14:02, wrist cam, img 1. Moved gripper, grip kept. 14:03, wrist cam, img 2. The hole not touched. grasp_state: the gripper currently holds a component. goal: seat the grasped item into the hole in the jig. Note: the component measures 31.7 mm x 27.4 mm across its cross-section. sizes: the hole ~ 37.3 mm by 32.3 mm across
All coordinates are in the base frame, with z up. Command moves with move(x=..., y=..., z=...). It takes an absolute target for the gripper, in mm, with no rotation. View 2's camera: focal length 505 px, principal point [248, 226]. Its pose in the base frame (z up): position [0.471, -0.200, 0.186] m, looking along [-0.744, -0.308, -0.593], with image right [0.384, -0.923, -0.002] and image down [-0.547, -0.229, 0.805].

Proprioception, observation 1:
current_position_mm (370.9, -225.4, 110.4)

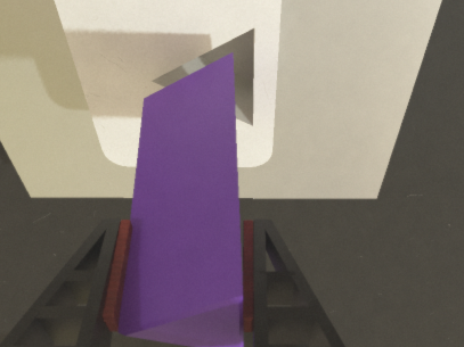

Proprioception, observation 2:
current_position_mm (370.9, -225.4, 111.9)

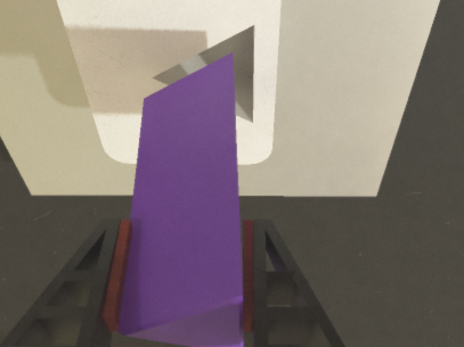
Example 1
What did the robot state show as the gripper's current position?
(370.9, -225.4, 111.9)

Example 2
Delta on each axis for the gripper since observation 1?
(0.0, 0.0, 1.5)
